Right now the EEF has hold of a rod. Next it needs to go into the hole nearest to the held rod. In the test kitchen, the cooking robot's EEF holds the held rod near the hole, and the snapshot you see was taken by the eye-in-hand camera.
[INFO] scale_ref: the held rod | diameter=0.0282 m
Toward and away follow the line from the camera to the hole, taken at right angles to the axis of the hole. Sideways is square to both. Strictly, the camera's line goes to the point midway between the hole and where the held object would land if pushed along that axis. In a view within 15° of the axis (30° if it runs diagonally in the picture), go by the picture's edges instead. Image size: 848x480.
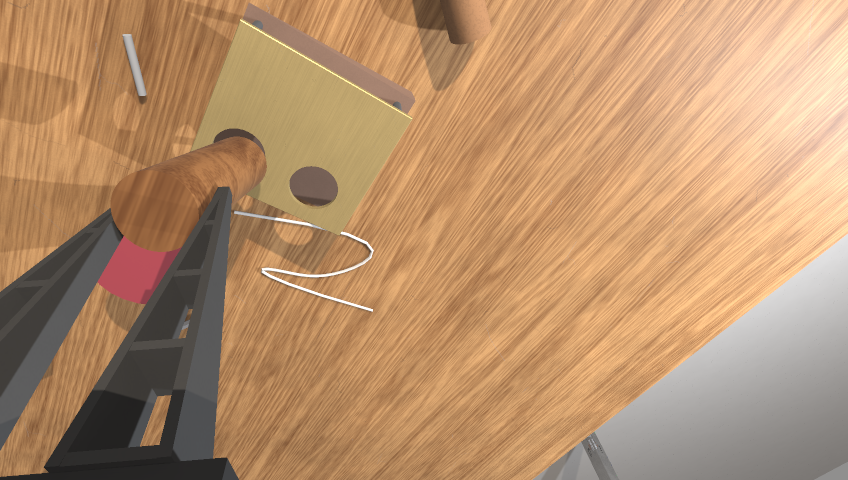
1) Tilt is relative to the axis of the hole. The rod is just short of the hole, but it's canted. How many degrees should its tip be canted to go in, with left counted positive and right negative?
+10°
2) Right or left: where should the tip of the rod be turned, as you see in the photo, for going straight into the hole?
left
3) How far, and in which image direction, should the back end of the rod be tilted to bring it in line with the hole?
10° to the right
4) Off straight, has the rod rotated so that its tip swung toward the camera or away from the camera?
Away from the camera
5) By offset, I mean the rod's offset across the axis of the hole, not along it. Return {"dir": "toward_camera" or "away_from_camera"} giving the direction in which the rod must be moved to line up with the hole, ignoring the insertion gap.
{"dir": "away_from_camera"}
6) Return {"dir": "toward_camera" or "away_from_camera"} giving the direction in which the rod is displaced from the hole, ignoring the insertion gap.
{"dir": "toward_camera"}
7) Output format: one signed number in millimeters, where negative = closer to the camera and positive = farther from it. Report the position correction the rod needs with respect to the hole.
2.1
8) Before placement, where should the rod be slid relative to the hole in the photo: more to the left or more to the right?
It should be slid more to the left.
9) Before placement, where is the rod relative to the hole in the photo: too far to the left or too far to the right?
It's too far to the right.
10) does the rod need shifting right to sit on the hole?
no
